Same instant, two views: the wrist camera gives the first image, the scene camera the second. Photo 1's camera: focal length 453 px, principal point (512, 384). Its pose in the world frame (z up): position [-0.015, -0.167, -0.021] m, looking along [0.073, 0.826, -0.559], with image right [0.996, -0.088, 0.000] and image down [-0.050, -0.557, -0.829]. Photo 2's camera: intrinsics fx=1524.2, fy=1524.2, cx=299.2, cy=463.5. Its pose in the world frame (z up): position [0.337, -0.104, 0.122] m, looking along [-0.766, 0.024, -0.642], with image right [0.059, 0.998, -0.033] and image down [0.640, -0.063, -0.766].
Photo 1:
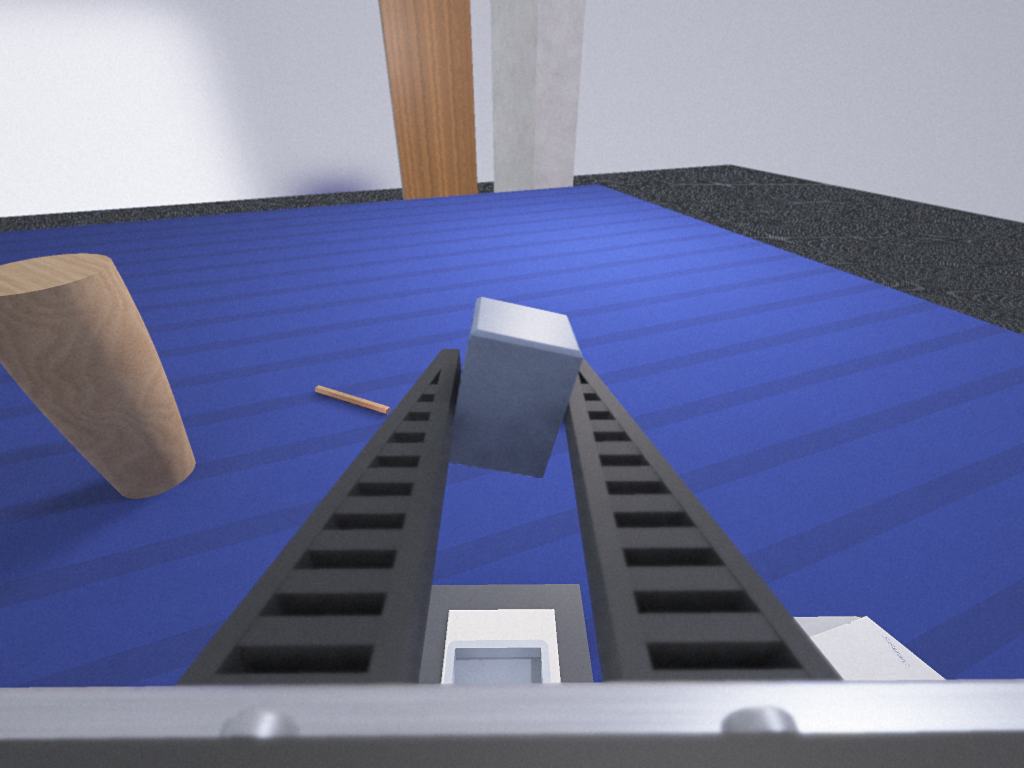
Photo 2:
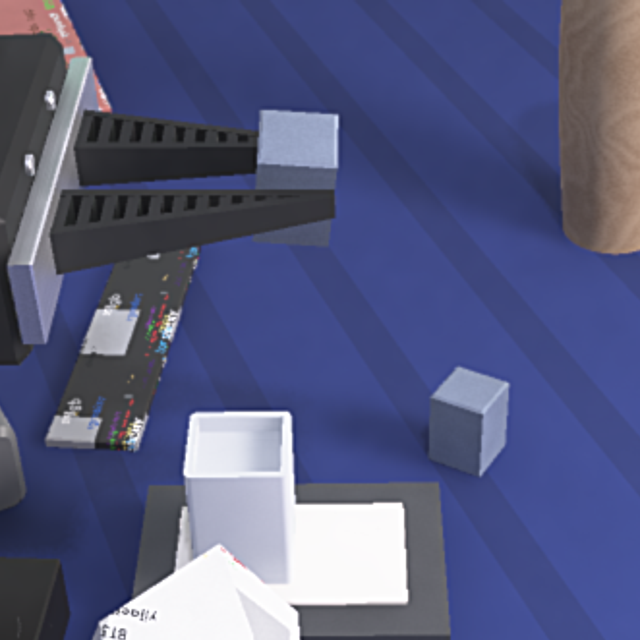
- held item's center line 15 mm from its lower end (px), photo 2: (294, 177)
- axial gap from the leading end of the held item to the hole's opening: 76.2 mm
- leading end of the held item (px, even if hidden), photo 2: (291, 220)
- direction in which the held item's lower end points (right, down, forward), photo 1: [-0.23, 0.86, 0.46]
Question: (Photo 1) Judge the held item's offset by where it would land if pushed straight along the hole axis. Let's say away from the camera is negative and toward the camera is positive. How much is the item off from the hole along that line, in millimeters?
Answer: -18.5 mm
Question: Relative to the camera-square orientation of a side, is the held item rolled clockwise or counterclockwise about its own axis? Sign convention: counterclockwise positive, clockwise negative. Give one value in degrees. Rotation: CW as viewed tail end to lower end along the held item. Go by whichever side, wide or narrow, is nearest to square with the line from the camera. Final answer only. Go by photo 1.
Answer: 8
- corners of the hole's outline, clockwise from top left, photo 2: (197, 417), (283, 416), (280, 471), (191, 472)
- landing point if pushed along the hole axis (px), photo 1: (499, 629)
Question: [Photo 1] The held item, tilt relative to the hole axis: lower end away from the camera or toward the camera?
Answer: toward
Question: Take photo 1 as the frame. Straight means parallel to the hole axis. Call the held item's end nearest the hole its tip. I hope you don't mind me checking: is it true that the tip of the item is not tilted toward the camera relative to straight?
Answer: No
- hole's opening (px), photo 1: (497, 696)
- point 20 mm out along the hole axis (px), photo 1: (495, 661)
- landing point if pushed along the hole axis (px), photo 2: (300, 444)
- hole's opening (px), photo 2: (238, 443)
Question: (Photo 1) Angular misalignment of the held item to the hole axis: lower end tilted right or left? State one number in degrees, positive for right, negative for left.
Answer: -13
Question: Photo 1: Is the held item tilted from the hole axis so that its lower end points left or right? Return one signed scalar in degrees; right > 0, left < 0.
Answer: -13
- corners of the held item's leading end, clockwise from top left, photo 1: (457, 414), (532, 428), (537, 477), (449, 462)
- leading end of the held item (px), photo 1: (494, 444)
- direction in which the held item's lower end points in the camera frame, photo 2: [-0.07, 0.60, 0.80]
